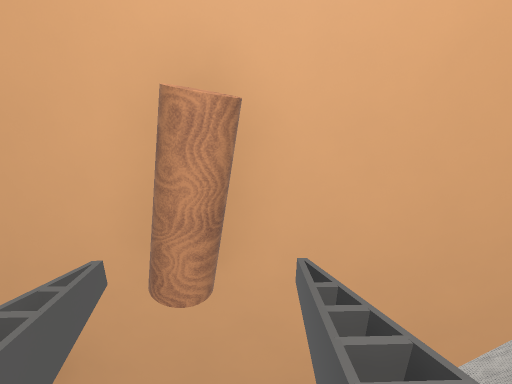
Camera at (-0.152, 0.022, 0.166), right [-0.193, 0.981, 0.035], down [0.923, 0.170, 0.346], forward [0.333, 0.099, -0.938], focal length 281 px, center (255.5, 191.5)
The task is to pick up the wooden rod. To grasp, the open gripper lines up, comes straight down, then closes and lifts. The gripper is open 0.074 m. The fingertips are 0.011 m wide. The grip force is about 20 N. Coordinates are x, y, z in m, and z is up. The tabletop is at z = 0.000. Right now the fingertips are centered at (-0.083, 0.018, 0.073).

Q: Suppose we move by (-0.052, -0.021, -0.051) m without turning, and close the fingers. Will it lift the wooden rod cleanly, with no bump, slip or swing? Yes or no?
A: Yes
